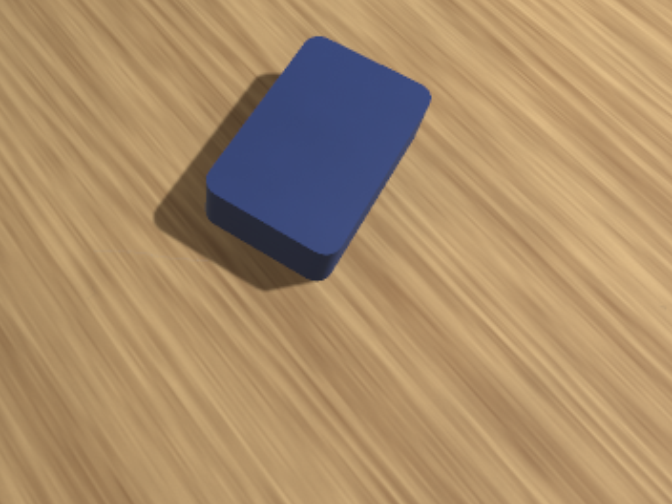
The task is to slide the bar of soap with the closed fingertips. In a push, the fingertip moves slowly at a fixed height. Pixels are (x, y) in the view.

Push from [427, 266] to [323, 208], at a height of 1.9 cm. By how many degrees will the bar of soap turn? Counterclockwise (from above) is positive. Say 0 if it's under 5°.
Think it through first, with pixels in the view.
In the view, it goes mostly left.
The center of mass is at [317, 153]. Projected to the push's height, it's at [319, 145].
The push's line passes below the center of mass.
Pushing left, below the center of mass, turns it clockwise.
Answer: -15
